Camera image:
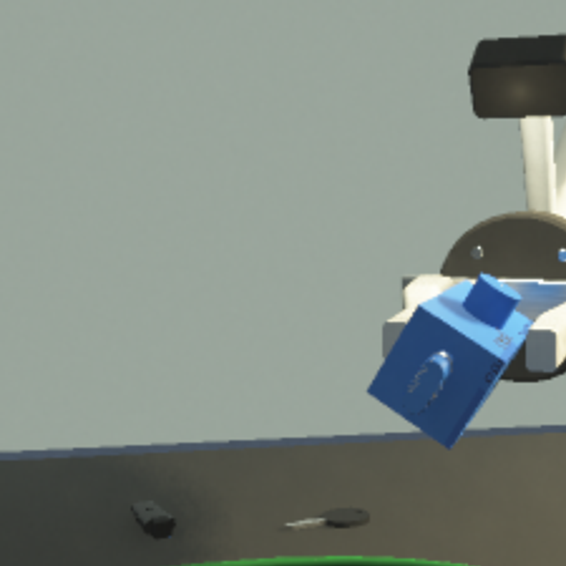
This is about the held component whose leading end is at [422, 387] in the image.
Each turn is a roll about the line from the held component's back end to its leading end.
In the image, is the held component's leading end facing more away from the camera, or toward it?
toward
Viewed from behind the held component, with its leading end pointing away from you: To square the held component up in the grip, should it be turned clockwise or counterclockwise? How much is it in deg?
clockwise, 31°
